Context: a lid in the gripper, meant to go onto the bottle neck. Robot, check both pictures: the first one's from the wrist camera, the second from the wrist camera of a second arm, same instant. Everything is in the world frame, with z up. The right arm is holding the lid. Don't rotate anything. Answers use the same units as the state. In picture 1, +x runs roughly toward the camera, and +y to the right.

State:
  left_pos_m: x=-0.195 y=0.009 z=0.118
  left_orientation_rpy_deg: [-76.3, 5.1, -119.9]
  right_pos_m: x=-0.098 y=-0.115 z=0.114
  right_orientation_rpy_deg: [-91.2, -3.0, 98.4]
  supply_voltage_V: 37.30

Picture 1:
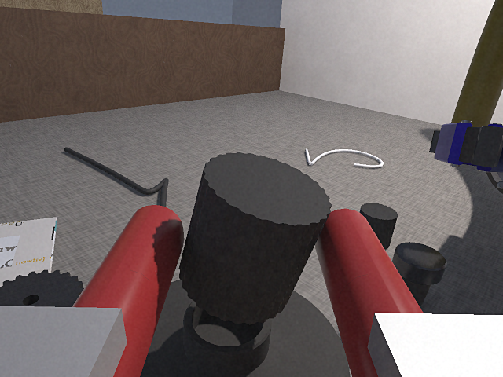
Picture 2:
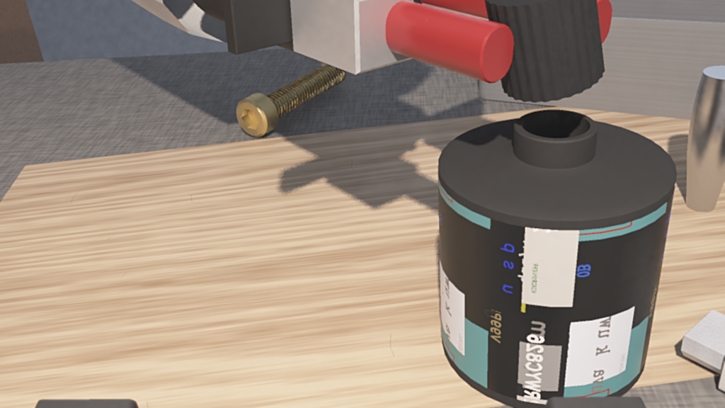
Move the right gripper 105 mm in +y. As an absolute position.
x=-0.098 y=-0.010 z=0.114

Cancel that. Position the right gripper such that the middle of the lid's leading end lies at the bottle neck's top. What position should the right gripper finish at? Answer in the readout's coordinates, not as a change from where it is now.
x=-0.099 y=-0.117 z=0.099
